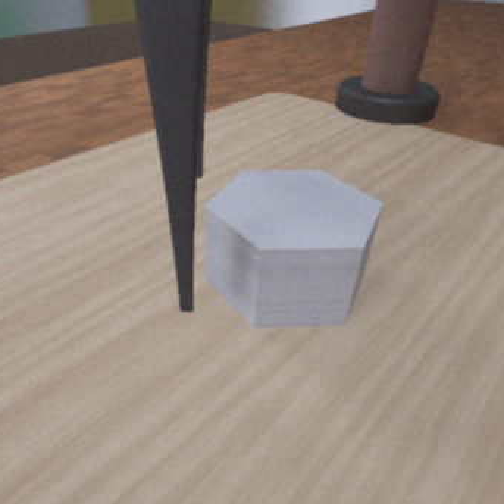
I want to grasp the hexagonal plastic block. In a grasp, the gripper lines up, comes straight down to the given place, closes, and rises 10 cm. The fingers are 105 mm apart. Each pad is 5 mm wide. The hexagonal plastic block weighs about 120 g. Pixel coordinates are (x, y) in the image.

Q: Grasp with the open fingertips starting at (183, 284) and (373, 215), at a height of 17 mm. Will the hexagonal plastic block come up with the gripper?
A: Yes
